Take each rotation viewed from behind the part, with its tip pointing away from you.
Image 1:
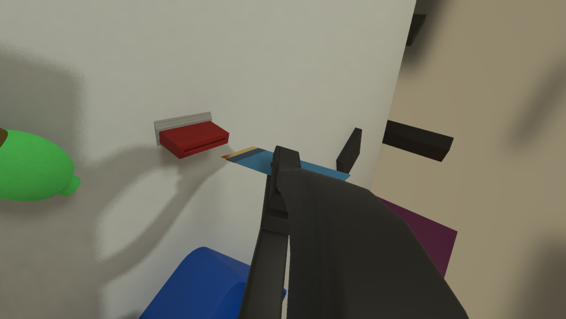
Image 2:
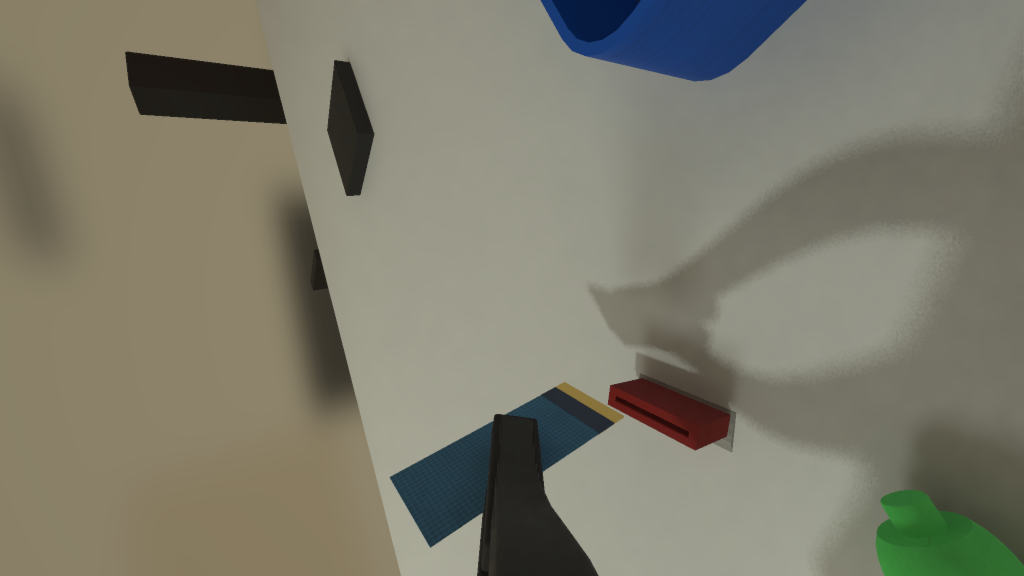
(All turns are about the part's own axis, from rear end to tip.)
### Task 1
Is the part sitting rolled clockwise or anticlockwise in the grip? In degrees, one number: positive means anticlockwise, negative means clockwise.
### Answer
5.3
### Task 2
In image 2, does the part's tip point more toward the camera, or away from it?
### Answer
away
